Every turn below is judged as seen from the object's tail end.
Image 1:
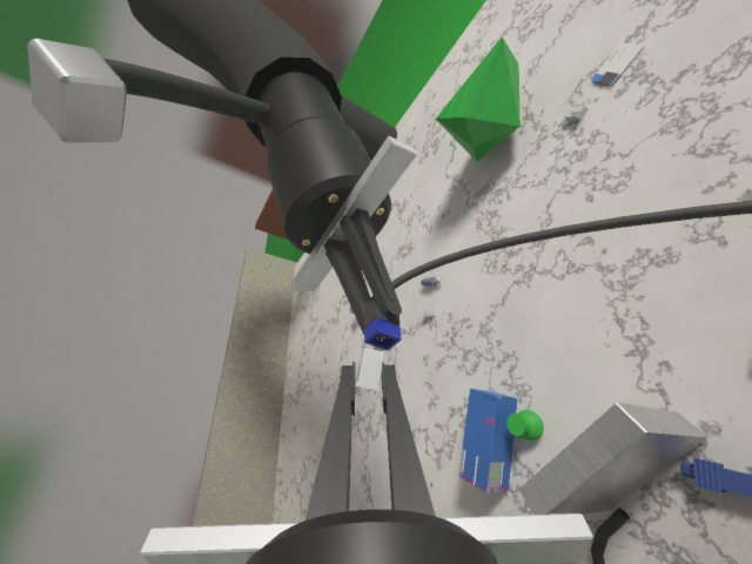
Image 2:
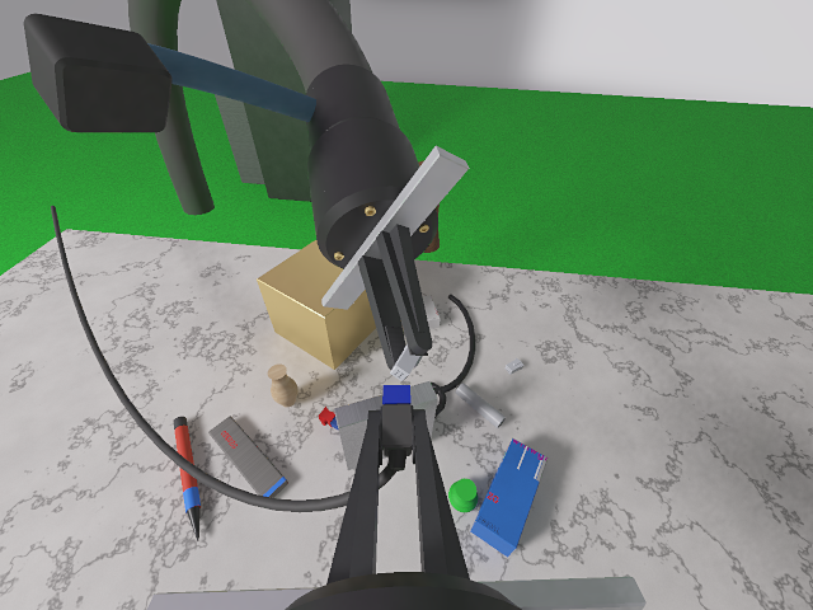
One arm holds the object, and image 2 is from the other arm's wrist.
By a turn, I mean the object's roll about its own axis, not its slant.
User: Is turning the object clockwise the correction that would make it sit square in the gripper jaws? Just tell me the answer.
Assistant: No
